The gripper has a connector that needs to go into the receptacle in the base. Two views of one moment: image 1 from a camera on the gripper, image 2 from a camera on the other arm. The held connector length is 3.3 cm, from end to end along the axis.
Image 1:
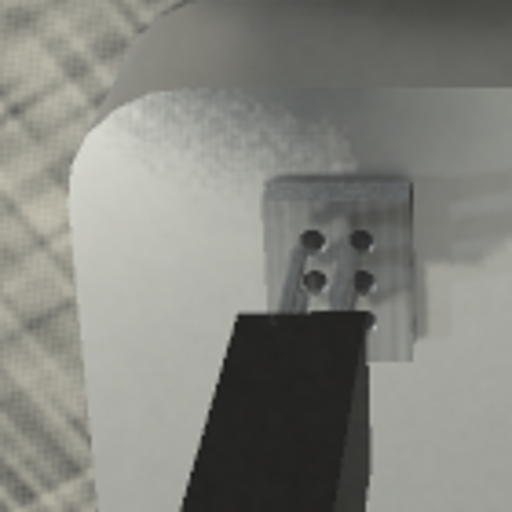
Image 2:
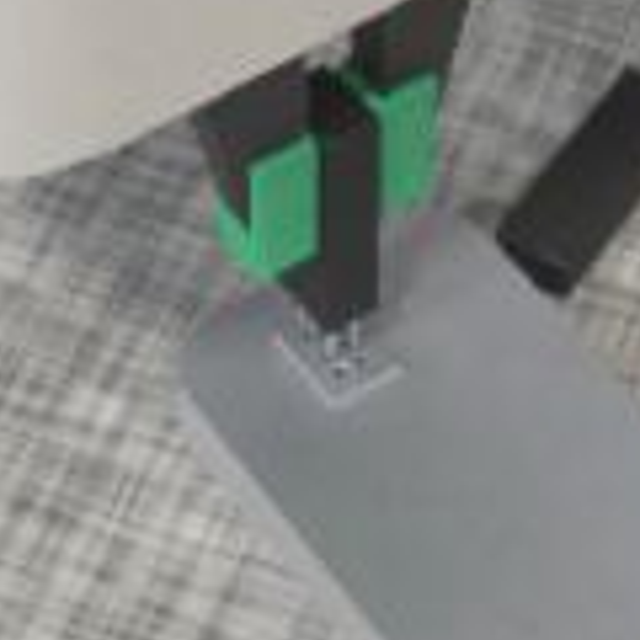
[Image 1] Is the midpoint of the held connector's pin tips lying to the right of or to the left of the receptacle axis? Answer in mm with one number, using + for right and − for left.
-0.6
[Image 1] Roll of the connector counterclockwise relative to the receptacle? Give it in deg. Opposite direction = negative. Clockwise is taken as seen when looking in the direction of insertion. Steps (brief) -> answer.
Across its tip, its midline runs from [293, 297] to [356, 296]
Matched to the receptacle, that would run from [293, 297] to [356, 296]
So it's rolled about 0°
So: 0
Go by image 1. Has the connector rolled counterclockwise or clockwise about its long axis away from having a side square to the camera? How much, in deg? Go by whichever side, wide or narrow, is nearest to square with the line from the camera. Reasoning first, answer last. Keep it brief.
Across its tip, its midline runs from [293, 297] to [356, 296]
Square to the camera, that would run from [294, 291] to [355, 302]
So it's rolled about 12° counterclockwise
So: Counterclockwise, 12°
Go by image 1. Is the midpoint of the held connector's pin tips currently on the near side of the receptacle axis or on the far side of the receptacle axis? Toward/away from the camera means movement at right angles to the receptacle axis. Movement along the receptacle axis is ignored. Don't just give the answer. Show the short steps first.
Image 1: tip at [324, 297], receptacle at [338, 283]
Image 2: tip at [327, 331], receptacle at [336, 347]
Let g be the gap along the axis, d the offset away from image 1's camera, and s the offset to the right in image 1
s ≈ -0.6 mm
In image 1 it looks 0.7 mm out along the axis: 0.69 g + 0.72 d = 0.7
In image 2 it looks 1.6 mm out along the axis: 0.58 g - 0.74 d + 0.33 s = 1.6
Solving: g = 2.0 mm, d = -0.9 mm
So: Near side
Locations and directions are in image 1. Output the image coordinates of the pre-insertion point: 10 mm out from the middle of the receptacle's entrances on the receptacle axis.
[304, 453]
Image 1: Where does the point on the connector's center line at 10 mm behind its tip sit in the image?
[289, 468]
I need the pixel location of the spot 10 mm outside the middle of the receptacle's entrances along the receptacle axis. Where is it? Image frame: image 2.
[337, 286]
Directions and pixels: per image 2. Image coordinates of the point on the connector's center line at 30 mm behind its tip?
[325, 124]
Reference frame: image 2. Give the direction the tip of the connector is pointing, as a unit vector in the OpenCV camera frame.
[0.02, 0.68, 0.73]
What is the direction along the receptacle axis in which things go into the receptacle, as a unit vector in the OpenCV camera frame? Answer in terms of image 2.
[0.00, 0.65, 0.76]
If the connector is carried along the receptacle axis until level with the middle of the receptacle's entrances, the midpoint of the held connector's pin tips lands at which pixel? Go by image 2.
[327, 342]
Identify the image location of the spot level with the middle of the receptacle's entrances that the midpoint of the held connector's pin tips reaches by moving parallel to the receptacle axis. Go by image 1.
[330, 268]
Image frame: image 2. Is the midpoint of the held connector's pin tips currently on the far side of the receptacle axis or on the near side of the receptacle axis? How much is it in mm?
Far side, 0.5 mm
